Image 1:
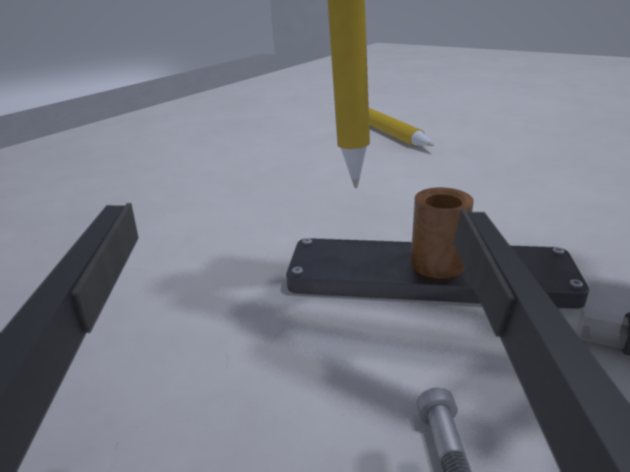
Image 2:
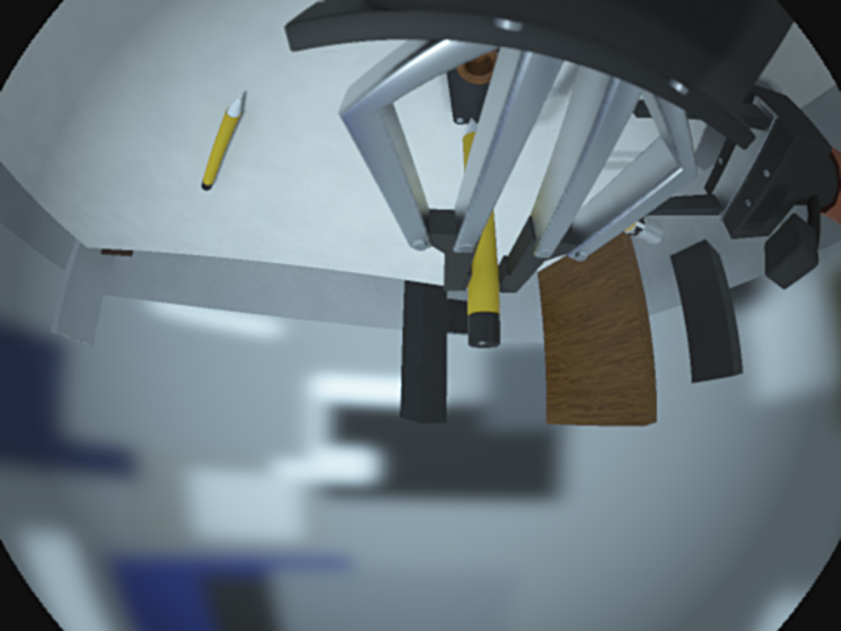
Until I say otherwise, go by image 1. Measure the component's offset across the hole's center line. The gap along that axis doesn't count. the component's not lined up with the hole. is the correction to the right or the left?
to the right
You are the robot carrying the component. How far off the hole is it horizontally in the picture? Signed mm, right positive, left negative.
-39.0 mm
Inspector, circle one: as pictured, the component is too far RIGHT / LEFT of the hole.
Left
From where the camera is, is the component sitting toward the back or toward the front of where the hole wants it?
back
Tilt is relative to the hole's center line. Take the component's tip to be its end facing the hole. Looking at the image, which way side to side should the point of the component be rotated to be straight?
Left
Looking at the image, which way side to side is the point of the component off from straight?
Right
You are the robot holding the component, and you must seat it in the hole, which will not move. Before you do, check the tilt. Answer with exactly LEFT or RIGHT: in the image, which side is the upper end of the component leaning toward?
LEFT
